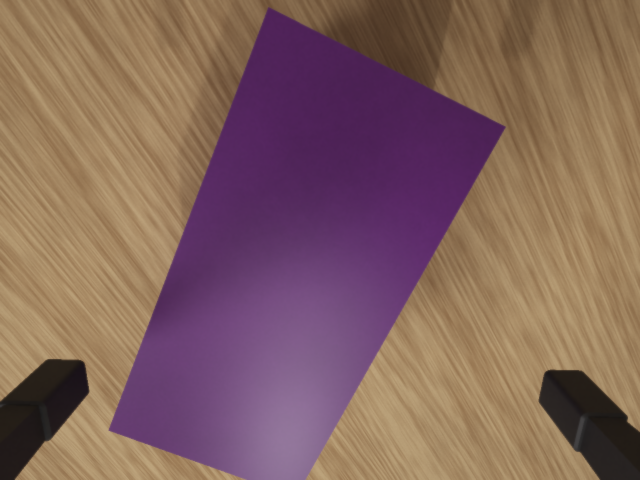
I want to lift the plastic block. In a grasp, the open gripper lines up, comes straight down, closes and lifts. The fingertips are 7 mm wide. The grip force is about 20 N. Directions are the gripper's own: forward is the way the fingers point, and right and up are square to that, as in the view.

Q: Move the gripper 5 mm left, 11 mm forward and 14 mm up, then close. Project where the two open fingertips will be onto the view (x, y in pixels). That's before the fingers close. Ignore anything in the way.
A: (84, 301) and (509, 311)

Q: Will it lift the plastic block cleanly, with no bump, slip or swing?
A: No

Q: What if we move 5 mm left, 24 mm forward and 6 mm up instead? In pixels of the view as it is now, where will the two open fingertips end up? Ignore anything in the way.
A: (110, 307) and (483, 315)

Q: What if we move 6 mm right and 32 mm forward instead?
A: (162, 313) and (506, 321)

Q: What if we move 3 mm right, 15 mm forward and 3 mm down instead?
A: (129, 354) and (521, 362)
